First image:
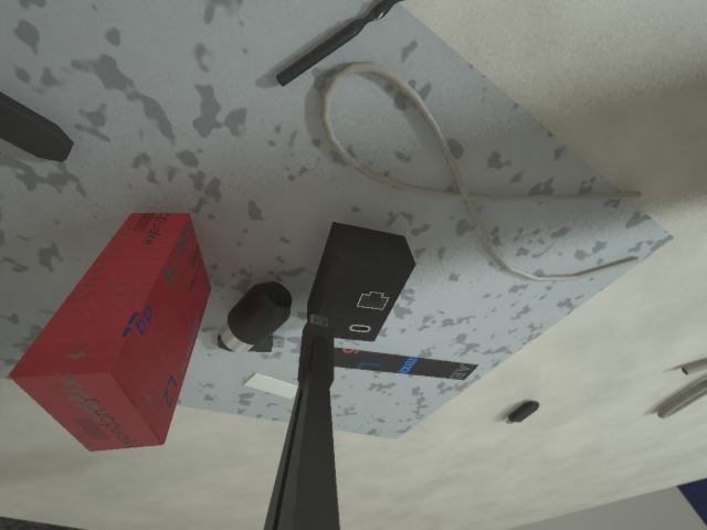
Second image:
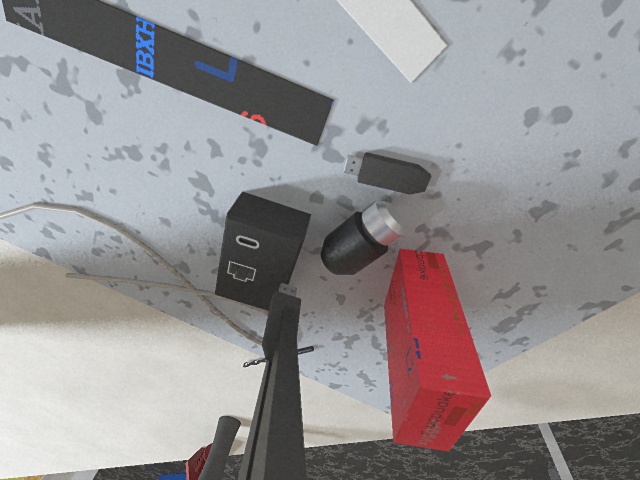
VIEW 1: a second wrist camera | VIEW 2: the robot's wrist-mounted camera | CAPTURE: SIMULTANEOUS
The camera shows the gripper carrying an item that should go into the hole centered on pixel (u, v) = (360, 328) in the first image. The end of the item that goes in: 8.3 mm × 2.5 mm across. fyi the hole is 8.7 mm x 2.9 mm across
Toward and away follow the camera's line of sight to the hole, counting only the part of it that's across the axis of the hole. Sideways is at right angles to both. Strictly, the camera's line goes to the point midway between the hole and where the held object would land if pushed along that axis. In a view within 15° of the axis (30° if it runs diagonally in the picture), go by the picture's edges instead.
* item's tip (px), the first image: (319, 317)
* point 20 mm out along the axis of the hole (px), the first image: (366, 363)
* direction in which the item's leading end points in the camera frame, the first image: [-0.04, -0.60, 0.80]
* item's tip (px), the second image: (288, 286)
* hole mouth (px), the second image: (247, 242)
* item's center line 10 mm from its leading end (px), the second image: (285, 303)
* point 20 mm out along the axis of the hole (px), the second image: (232, 271)
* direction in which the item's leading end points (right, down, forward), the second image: [0.04, -0.63, 0.78]
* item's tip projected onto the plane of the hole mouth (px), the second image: (291, 276)
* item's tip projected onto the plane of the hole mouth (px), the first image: (318, 305)

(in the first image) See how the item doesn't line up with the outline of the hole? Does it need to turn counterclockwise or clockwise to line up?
counterclockwise

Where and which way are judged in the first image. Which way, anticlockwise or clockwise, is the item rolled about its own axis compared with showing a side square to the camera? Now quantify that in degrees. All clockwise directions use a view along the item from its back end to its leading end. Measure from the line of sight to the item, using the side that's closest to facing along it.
clockwise, 18 degrees

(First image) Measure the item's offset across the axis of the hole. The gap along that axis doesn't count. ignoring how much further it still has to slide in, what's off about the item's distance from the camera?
it's too close

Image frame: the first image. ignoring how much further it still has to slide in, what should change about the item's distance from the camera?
make it farther

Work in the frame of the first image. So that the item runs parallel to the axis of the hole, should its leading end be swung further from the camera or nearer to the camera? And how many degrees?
nearer, 3 degrees

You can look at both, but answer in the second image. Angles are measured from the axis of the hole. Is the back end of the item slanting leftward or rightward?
It slants rightward.
